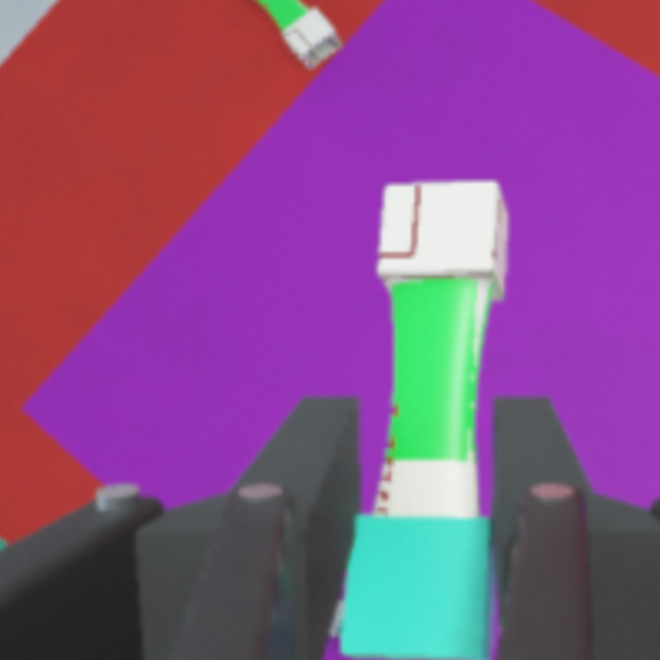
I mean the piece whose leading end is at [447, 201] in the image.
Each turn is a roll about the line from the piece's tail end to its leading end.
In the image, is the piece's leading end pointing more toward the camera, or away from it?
Away
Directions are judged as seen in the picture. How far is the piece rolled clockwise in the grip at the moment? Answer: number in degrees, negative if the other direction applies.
-11
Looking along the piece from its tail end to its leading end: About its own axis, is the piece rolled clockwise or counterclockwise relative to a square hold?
Counterclockwise
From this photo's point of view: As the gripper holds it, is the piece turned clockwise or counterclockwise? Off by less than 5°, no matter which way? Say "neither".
Counterclockwise
